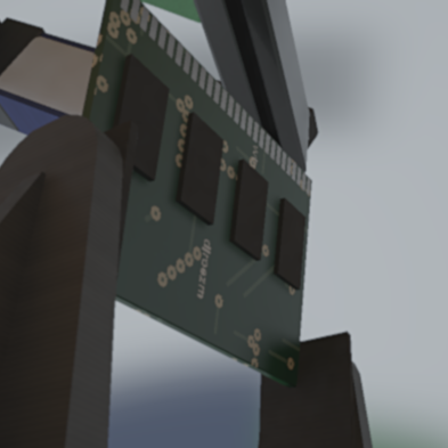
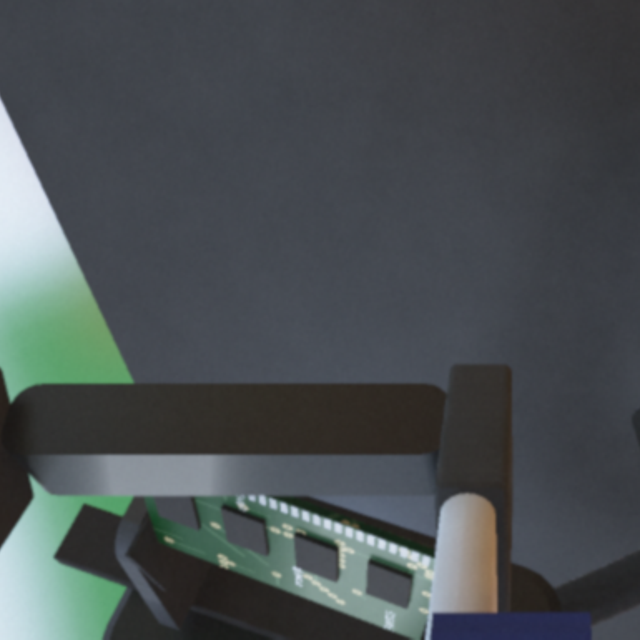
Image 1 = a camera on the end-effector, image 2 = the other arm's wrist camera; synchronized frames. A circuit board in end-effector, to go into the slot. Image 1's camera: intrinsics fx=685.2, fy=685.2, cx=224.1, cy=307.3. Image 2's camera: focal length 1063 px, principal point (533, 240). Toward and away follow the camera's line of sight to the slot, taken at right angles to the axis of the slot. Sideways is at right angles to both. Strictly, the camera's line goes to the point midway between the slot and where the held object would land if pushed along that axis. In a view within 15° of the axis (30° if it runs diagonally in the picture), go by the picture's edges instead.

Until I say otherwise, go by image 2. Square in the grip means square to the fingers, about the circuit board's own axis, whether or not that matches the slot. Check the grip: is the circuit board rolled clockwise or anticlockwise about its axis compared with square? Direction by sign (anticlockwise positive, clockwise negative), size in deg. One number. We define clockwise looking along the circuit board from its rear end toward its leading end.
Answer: 0
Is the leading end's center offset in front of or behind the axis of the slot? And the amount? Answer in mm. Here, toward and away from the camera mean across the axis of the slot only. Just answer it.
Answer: in front, 3 mm
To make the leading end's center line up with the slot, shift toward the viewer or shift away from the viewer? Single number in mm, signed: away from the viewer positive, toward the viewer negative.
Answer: 3
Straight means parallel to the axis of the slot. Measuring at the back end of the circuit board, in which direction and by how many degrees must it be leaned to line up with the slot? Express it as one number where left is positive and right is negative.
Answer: -8°
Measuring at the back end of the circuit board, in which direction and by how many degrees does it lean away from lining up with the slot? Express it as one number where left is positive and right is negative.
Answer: +8°
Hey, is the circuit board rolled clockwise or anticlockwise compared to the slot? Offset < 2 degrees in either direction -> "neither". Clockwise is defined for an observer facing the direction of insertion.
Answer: anticlockwise
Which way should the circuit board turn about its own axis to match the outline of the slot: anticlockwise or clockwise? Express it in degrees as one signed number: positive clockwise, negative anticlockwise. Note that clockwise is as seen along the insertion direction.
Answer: 18
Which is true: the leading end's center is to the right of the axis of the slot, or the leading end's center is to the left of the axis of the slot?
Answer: right
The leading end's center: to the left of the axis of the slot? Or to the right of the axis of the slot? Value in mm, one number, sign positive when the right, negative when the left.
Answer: 2
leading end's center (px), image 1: (230, 98)
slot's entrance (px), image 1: (250, 64)
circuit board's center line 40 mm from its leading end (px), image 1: (201, 328)
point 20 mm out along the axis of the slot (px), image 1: (240, 153)
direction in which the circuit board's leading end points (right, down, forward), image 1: [0.11, -0.94, 0.32]
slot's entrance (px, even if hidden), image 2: (252, 459)
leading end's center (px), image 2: (282, 496)
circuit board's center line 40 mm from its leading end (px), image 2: (290, 584)
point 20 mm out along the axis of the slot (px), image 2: (276, 507)
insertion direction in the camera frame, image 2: [0.00, -0.59, -0.81]
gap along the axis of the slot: 11 mm
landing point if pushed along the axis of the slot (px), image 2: (269, 470)
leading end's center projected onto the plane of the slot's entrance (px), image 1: (235, 53)
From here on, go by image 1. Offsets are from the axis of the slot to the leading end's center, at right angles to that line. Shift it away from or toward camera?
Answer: Away
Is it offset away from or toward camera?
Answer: Toward
